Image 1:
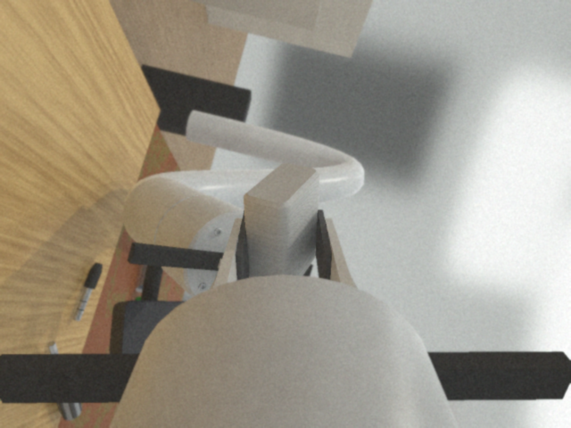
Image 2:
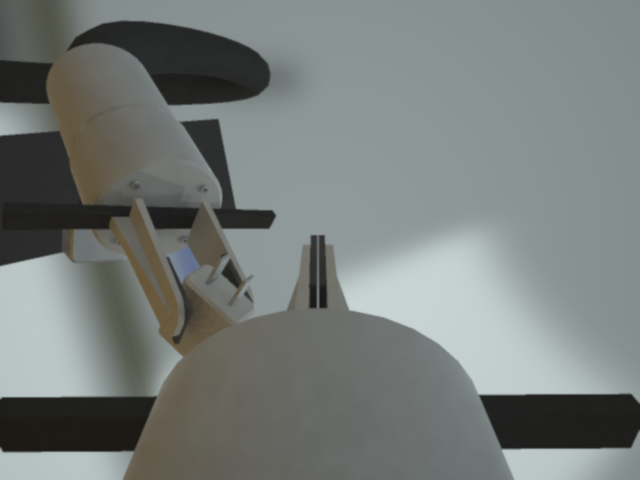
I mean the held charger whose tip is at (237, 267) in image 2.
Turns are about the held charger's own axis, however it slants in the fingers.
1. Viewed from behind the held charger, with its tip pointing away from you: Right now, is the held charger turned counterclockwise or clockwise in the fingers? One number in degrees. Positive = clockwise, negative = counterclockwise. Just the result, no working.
27
